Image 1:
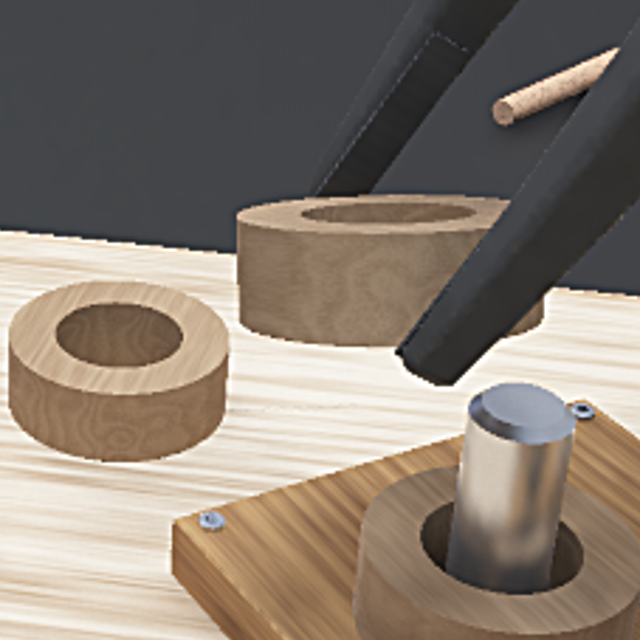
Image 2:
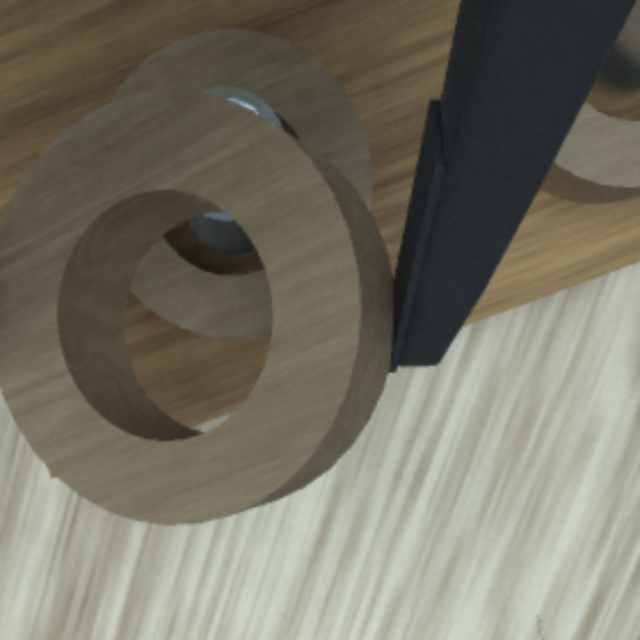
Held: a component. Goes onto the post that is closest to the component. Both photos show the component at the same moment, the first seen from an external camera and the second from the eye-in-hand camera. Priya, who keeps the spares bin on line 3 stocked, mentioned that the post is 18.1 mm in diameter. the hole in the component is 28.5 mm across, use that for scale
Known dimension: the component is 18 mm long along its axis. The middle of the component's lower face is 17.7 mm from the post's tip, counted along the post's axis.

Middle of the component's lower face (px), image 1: [388, 319]
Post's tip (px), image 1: [523, 404]
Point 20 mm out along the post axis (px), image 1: [539, 302]
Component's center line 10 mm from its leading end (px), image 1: [388, 259]
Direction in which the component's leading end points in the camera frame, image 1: [0.04, 0.99, 0.16]
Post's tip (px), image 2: [225, 151]
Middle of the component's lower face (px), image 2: [218, 326]
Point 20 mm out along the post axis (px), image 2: [221, 117]
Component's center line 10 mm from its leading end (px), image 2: [187, 322]
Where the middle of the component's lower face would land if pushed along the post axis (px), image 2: [222, 332]
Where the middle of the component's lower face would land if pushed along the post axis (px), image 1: [378, 409]
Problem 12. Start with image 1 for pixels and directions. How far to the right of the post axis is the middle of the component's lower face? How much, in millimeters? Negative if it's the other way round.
-23.7
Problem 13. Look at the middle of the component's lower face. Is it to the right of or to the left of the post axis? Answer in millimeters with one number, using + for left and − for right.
23.7
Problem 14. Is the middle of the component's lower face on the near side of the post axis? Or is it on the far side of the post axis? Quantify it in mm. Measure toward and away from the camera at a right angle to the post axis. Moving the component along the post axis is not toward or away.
8.3 mm to the near side
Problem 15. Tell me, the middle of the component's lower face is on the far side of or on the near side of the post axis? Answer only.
Near side
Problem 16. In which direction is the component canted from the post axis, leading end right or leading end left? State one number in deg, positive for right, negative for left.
7
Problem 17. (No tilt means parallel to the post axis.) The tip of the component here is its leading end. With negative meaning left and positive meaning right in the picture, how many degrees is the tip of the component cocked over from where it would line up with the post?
7°
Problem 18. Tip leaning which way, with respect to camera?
Toward the camera.
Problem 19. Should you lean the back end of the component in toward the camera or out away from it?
toward
